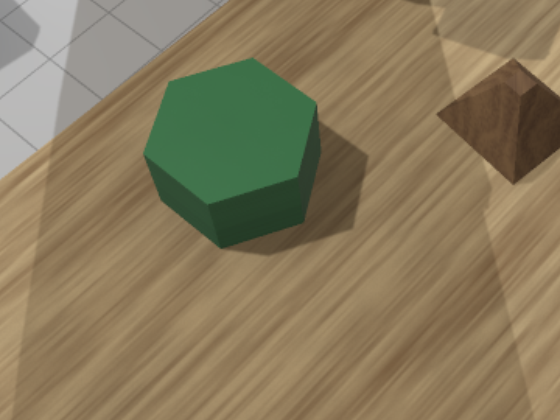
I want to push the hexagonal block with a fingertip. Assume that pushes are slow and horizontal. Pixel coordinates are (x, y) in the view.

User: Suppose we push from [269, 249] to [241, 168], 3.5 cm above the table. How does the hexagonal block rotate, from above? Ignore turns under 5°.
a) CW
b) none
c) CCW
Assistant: b
